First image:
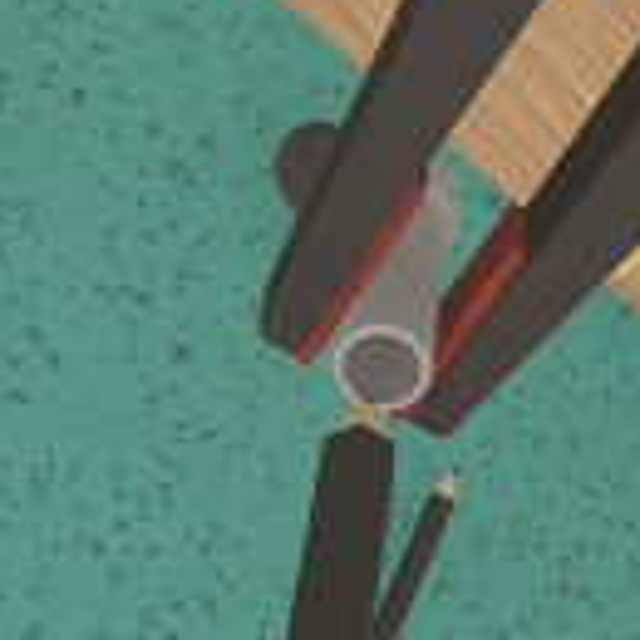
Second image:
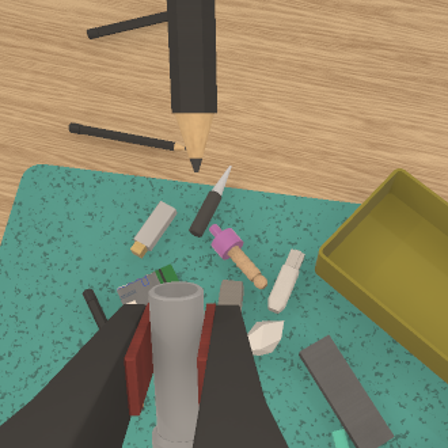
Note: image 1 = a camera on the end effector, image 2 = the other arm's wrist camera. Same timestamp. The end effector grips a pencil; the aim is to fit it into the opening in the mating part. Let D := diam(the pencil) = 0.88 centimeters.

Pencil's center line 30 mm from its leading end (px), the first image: (341,568)
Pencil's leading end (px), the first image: (369,397)
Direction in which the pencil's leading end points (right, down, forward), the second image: [0.00, 0.95, 0.31]
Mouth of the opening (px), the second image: (176,289)
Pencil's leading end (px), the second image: (196,172)
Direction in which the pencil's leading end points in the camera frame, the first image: [0.03, -0.69, 0.72]
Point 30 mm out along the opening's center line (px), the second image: (170,160)
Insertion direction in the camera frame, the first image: [0.01, -0.66, 0.75]
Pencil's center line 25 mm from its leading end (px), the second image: (191,33)
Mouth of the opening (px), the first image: (381,369)
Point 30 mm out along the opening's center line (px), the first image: (363,504)
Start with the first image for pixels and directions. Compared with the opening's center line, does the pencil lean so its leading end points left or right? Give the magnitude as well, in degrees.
Right, 1 deg
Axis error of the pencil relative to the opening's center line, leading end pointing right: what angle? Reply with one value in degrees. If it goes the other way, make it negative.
1
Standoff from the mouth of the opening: 29.1 mm
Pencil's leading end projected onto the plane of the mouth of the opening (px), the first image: (387,271)
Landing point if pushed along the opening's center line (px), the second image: (200,309)
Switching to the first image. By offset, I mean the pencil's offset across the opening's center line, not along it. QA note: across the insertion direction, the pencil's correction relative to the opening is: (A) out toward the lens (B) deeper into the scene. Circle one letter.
B
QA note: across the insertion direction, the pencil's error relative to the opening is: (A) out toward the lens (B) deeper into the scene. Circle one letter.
A
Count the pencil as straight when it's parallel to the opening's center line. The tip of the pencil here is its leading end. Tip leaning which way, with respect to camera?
Toward the camera.
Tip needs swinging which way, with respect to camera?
Away from the camera.
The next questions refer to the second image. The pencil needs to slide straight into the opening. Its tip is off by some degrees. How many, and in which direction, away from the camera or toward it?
3 degrees, toward the camera.
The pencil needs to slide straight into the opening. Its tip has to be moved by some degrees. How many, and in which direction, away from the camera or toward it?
3 degrees, away from the camera.
